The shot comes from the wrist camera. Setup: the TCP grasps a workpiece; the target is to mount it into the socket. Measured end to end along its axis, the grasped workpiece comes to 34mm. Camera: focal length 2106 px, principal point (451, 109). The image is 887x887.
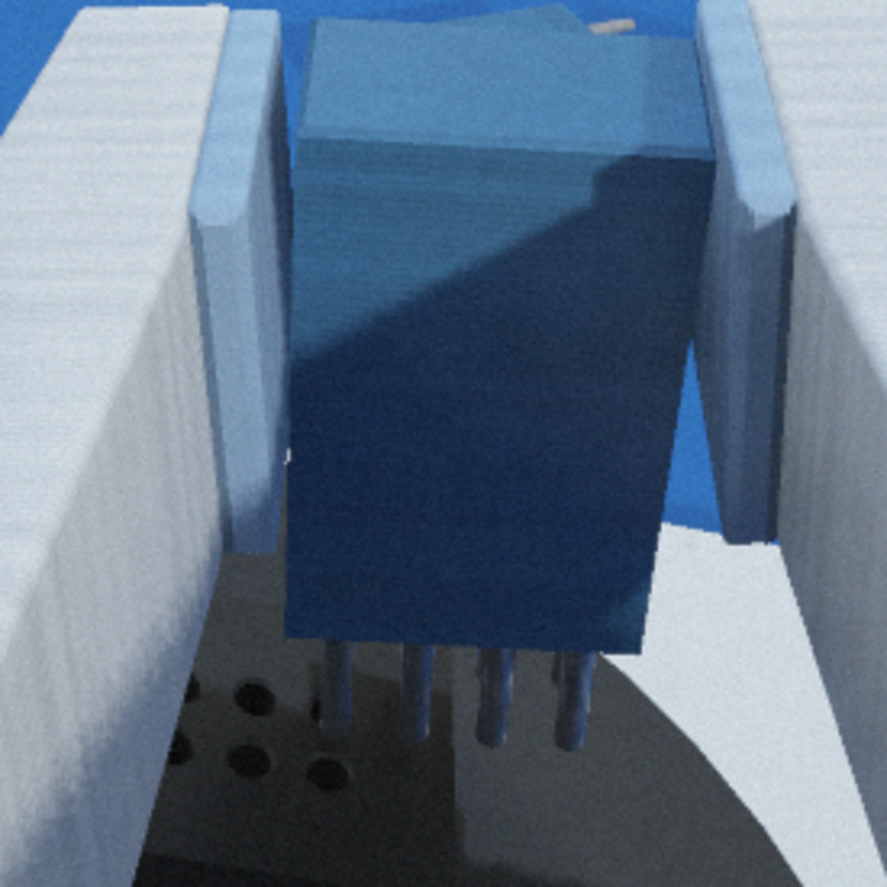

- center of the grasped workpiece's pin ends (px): (452, 702)
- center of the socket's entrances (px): (215, 720)
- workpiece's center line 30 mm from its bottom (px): (499, 163)
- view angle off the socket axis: 42 degrees
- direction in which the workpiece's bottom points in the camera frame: [-0.06, 0.83, 0.55]
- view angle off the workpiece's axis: 41 degrees
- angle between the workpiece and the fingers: 86 degrees
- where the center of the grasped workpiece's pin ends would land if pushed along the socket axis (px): (444, 722)
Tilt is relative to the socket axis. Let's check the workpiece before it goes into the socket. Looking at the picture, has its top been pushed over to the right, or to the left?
Left
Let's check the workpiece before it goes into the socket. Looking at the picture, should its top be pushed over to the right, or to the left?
Right
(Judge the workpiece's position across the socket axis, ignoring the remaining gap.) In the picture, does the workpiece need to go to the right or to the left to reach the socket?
It needs to go to the left.
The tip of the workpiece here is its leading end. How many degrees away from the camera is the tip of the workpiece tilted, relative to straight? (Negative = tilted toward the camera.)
3°
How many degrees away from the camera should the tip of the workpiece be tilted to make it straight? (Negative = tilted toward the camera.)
-3°
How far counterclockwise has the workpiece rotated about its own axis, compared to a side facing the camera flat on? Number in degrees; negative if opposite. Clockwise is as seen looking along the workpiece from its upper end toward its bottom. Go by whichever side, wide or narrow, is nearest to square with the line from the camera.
3
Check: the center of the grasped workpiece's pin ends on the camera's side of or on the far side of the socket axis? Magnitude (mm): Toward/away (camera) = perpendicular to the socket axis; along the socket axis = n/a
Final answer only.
far side, 4.4 mm
